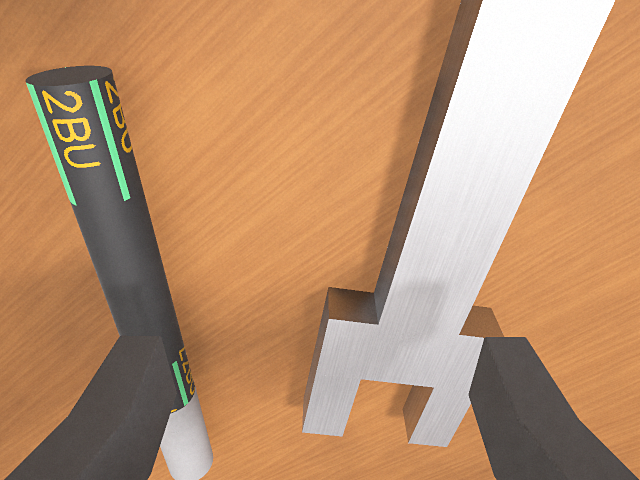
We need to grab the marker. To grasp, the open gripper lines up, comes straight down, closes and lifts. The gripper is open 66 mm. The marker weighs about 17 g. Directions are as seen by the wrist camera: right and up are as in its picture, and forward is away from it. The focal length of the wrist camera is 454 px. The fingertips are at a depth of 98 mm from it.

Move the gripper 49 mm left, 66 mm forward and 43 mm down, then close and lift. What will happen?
It's held firmly, and lifts cleanly.
